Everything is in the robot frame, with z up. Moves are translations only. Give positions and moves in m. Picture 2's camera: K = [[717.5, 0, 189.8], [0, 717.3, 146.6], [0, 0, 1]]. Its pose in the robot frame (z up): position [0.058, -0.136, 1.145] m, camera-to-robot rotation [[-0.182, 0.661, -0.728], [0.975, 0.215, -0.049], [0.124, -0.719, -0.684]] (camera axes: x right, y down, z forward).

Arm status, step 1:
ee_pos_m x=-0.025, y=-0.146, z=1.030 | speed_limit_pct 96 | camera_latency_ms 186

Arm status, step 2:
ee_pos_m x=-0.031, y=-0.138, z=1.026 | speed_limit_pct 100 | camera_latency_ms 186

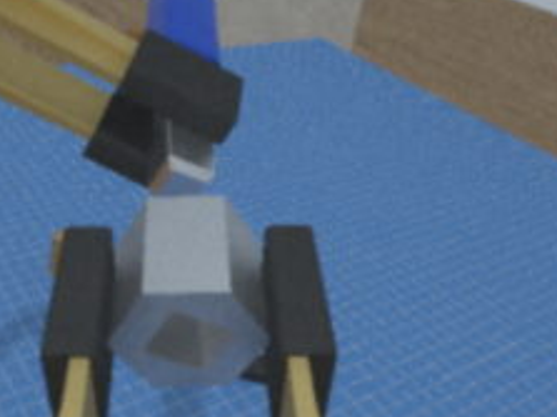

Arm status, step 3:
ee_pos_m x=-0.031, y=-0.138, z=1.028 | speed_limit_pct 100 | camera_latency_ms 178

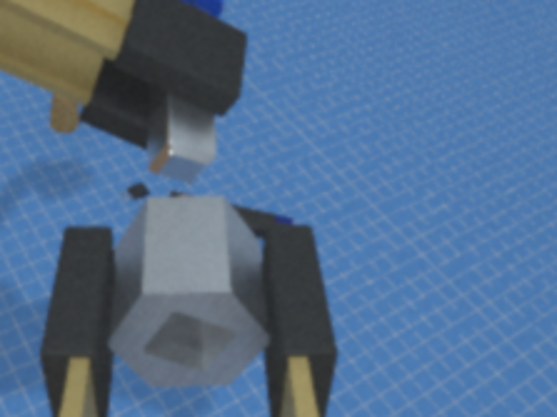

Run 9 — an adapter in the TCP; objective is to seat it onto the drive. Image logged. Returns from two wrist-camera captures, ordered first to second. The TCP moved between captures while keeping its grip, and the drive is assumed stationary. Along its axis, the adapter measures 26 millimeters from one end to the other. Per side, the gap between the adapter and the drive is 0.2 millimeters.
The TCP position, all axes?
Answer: x=-0.031, y=-0.138, z=1.028

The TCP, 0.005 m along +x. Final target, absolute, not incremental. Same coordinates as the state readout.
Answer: x=-0.026, y=-0.138, z=1.028

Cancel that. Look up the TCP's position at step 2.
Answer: x=-0.031, y=-0.138, z=1.026
